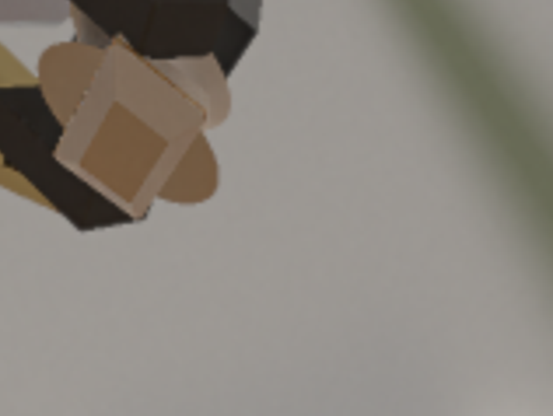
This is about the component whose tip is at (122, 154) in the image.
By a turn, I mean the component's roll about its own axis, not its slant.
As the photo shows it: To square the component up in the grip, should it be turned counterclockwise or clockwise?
Counterclockwise

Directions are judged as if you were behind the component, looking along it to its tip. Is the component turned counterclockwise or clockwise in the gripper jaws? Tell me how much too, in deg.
Counterclockwise, 13.8 degrees

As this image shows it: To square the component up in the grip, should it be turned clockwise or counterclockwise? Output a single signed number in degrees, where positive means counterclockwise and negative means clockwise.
13.8
